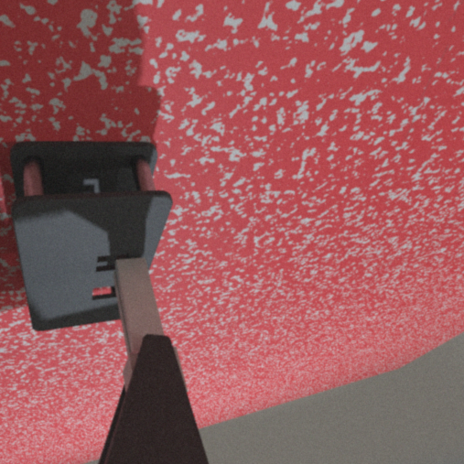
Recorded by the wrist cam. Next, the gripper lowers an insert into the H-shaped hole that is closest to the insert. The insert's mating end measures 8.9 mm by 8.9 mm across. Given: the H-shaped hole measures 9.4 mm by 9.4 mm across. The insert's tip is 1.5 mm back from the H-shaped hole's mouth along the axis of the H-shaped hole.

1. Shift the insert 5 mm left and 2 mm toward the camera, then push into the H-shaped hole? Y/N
No. Tilt the insert's tail end 3° away from the camera, pivoting on its tip. Then make that move, and push it straight in.
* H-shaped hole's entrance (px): (112, 262)
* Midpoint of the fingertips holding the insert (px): (149, 347)
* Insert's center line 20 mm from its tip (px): (141, 327)
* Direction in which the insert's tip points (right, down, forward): [-0.25, -0.78, 0.57]
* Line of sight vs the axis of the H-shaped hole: 61°
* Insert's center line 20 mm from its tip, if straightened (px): (141, 328)
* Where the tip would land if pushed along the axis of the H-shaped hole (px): (127, 262)
